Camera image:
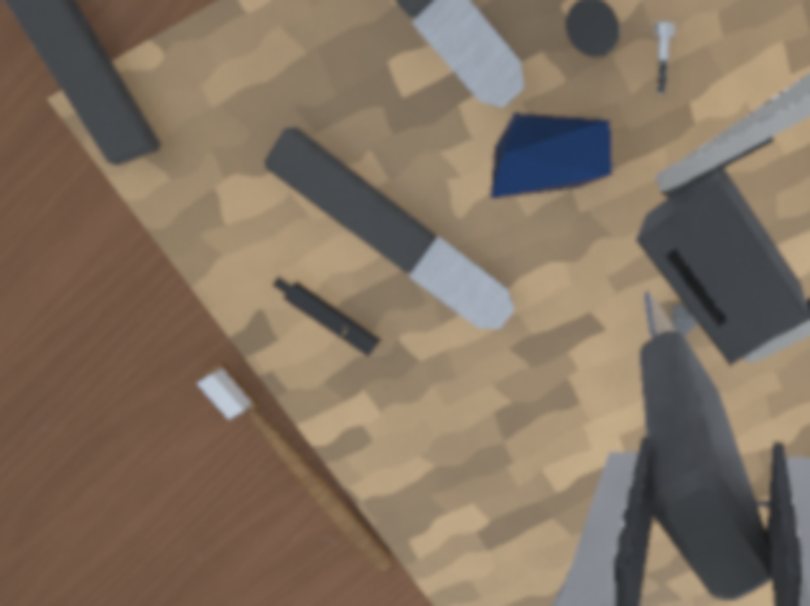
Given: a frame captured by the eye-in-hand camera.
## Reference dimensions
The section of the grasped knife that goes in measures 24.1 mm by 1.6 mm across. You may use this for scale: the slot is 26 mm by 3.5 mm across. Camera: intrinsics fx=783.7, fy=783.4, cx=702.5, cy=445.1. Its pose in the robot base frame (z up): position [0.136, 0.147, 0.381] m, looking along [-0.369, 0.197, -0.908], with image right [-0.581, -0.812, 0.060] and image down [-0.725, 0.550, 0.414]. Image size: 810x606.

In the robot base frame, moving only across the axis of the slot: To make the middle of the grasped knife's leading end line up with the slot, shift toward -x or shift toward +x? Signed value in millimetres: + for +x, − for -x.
+0.8
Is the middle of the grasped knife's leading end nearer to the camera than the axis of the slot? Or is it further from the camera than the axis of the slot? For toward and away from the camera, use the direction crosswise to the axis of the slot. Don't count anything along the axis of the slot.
Further
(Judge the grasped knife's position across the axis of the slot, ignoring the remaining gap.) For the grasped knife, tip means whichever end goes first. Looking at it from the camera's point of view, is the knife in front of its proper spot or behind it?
behind
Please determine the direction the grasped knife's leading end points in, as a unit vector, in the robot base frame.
[0.02, 0.03, -1.00]
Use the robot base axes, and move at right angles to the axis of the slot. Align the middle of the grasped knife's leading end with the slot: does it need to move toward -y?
Yes
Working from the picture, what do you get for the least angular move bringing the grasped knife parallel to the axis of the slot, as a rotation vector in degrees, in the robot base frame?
[-9, 0, 0]
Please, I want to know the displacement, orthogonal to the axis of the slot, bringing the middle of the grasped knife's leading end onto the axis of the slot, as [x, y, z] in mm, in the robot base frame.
[0.8, -10.2, 1.2]
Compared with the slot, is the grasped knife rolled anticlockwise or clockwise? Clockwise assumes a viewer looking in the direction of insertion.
Clockwise
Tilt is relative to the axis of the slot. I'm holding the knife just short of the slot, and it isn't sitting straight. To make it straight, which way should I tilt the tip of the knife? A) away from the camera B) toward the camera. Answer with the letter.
B
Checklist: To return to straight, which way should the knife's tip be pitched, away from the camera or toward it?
The tip should be pitched 6° toward the camera.
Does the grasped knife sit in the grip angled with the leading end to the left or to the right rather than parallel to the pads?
Left
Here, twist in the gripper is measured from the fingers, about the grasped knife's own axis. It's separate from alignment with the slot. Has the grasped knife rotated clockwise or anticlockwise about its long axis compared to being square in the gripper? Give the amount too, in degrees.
32° anticlockwise
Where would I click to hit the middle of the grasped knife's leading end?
[668, 321]
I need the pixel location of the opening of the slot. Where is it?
[697, 289]
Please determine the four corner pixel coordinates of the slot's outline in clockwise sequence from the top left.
[665, 255], [675, 248], [727, 321], [718, 327]
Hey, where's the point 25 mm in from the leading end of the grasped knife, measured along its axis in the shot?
[673, 347]
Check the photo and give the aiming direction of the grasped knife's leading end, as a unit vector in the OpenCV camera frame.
[-0.10, -0.41, 0.91]
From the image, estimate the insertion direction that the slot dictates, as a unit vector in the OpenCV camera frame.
[0.03, -0.49, 0.87]
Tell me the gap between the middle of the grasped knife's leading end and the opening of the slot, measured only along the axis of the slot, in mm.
8.5
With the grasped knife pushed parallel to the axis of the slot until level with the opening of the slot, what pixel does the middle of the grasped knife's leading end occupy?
[670, 311]
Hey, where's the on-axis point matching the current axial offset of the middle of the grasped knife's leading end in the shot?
[695, 298]
